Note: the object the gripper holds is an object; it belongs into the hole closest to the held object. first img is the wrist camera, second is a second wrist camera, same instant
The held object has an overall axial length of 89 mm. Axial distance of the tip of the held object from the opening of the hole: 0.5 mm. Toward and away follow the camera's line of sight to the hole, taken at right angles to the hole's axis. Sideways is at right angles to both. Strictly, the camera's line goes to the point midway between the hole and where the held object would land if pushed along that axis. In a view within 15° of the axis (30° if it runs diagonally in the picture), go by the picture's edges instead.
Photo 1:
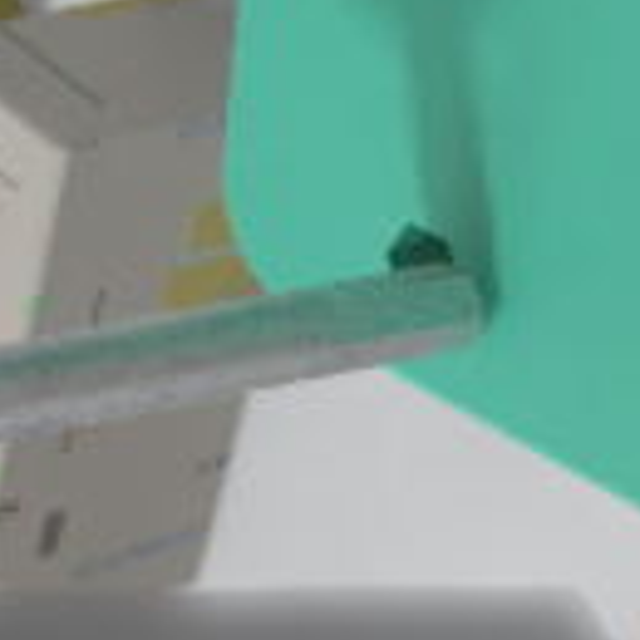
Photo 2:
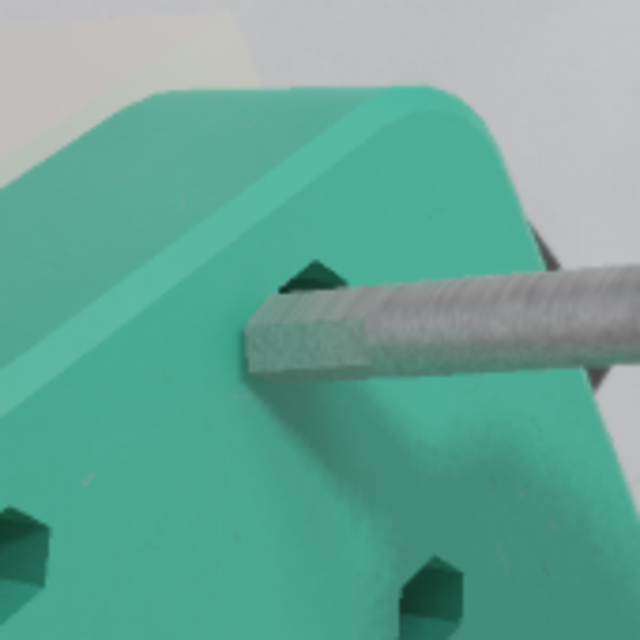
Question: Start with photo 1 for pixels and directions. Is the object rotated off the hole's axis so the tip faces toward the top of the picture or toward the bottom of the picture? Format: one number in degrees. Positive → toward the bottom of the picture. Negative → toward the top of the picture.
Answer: 4.9
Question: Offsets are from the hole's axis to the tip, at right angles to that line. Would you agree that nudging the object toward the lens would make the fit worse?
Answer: Yes
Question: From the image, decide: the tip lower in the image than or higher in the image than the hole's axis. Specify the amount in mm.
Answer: 2.5 mm lower
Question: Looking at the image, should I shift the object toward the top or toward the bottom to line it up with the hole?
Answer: Shift it toward the top of the image.
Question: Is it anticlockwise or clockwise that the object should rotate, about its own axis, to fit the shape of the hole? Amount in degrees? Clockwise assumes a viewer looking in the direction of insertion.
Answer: 8.1° clockwise
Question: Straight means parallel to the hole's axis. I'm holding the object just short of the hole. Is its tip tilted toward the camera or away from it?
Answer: Toward the camera.
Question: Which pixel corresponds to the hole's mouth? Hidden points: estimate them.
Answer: [423, 271]
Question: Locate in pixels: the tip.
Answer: [461, 303]
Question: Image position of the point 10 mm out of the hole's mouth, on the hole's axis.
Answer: [297, 308]
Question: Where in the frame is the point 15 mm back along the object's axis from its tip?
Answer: [240, 346]
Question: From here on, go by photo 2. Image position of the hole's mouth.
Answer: [312, 310]
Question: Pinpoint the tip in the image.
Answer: [270, 339]
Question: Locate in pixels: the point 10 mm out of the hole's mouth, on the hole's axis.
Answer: [418, 318]
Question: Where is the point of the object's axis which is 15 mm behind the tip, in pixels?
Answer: [461, 326]
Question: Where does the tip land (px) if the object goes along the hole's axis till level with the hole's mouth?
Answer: [265, 339]
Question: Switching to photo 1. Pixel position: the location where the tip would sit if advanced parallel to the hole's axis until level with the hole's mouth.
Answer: [467, 302]
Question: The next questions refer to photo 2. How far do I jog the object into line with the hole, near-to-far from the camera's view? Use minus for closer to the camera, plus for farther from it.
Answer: +3.1 mm
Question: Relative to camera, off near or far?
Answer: Near
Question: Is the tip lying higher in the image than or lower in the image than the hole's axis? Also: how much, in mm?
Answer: 1.8 mm lower
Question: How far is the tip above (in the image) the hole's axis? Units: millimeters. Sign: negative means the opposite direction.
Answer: -1.8
